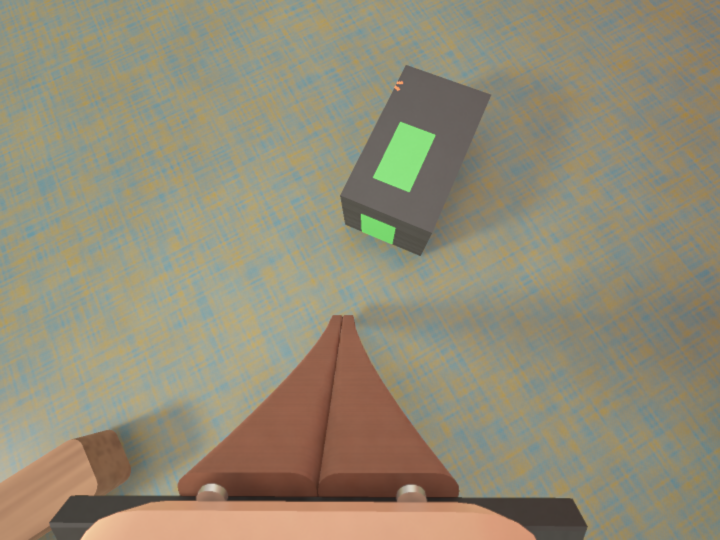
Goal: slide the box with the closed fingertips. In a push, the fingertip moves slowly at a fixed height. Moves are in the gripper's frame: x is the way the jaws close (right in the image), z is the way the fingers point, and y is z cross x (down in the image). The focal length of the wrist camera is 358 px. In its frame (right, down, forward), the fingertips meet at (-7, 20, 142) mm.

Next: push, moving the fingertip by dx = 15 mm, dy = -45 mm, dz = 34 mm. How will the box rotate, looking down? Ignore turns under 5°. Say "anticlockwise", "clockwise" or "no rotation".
clockwise
